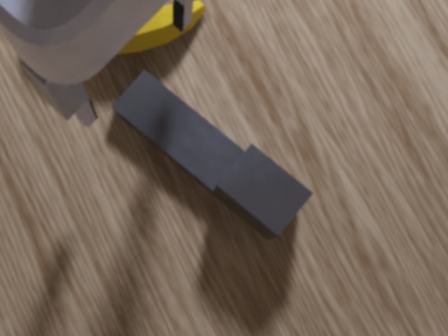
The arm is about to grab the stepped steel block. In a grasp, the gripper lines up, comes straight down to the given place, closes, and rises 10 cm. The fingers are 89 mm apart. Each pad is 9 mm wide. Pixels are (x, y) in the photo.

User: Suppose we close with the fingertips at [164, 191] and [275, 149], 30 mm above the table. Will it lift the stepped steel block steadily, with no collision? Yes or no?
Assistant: No
